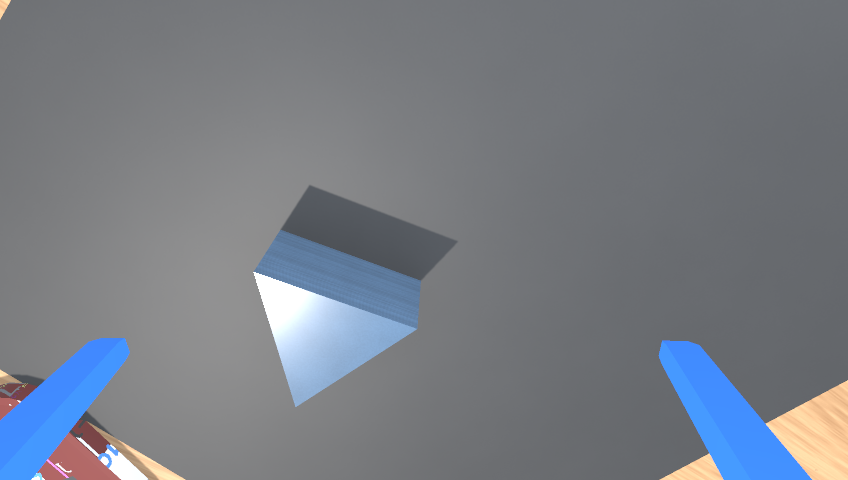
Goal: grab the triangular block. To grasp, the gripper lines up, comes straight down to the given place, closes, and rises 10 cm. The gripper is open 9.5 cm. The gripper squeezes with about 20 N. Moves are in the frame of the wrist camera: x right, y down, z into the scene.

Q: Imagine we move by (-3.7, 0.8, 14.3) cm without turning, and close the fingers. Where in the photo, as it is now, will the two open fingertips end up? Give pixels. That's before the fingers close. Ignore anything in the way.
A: (224, 300) and (433, 300)

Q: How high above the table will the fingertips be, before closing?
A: 1.5 cm

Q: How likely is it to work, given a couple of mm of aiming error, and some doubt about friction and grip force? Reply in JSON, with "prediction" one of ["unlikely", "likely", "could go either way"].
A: {"prediction": "likely"}

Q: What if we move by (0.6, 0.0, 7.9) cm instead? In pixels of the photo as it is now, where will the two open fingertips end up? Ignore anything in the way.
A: (281, 297) and (569, 297)

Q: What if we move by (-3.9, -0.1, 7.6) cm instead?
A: (139, 294) and (429, 294)

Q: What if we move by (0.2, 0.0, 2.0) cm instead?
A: (188, 326) and (628, 328)

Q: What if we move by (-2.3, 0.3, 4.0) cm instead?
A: (126, 327) and (496, 328)
